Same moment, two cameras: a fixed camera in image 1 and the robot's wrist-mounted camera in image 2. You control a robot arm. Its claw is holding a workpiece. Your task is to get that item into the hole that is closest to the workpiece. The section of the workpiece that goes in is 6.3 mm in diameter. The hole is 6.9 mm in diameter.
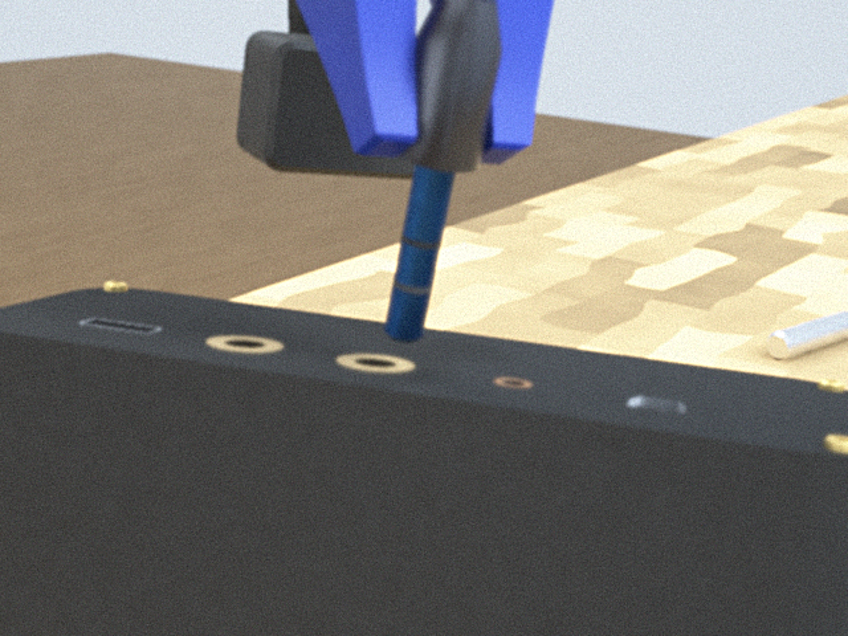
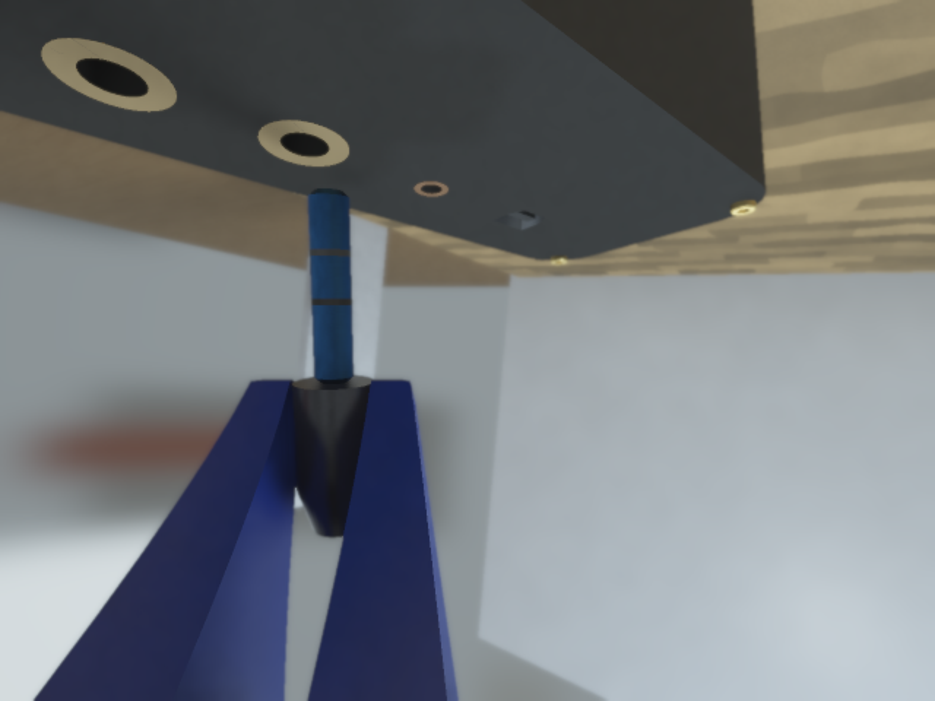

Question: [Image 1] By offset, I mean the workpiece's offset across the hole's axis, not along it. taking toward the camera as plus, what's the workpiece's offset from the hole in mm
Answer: +2.9 mm
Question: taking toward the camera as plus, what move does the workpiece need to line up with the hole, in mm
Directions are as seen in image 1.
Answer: -2.9 mm
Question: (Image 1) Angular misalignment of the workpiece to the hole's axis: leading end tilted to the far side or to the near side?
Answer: far side
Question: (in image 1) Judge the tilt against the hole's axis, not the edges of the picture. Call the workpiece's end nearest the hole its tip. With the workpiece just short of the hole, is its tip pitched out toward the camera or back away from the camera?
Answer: Back away from the camera
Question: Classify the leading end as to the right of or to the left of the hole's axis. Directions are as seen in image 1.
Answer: right
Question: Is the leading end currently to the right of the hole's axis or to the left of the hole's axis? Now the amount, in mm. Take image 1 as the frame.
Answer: right, 3.9 mm
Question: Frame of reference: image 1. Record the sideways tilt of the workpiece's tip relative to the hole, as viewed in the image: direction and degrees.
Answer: Left, 5°
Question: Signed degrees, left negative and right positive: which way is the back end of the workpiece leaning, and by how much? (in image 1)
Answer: +5°
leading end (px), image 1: x=402, y=337
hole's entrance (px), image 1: x=375, y=363
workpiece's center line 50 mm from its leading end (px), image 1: x=462, y=28
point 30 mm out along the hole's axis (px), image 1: x=391, y=178
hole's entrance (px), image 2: x=305, y=145
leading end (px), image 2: x=328, y=191
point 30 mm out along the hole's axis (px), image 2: x=297, y=347
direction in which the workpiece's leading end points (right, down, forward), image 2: [0.01, -0.99, -0.13]
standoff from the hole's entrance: 5.2 mm
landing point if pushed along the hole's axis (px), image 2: x=329, y=159
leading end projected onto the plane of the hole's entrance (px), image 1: x=399, y=368
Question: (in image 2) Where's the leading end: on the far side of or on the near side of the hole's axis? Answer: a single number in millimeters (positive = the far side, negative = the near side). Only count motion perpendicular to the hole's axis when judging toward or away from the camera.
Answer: 3.3
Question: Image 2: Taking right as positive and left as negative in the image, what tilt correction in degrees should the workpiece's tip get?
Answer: 4°
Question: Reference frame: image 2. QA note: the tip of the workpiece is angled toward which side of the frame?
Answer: Left
